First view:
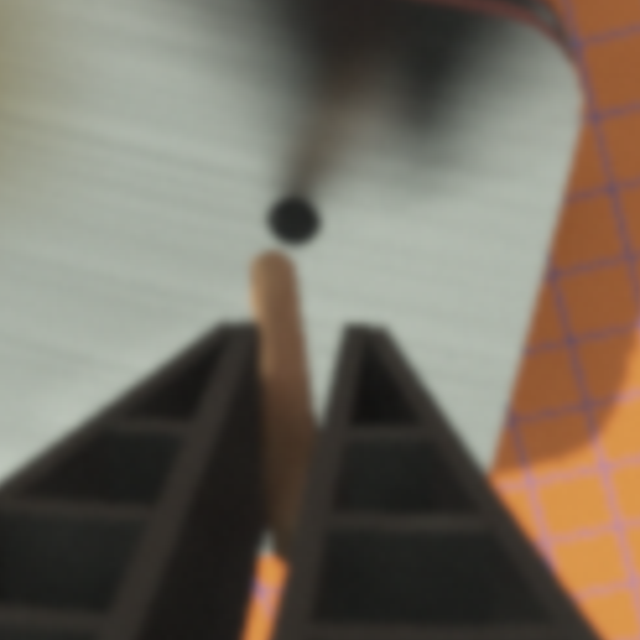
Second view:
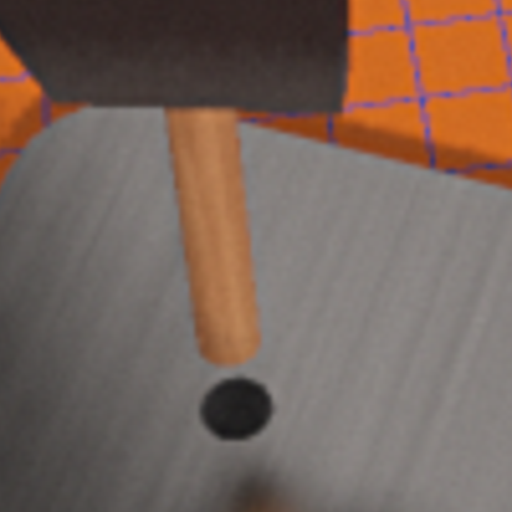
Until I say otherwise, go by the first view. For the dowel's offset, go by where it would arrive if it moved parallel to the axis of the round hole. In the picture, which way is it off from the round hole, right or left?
left
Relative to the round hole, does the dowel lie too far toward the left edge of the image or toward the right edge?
It lies too far toward the left edge.
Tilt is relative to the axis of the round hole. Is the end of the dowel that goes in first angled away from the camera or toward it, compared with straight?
away
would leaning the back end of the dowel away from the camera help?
yes
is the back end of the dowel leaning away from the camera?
no
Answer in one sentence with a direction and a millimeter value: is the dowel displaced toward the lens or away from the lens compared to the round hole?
It is displaced 0.8 mm away from the lens.
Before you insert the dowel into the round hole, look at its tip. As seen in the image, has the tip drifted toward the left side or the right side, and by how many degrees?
The left side, 8 degrees
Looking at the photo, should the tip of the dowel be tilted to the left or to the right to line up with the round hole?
To the right.
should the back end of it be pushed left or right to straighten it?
left
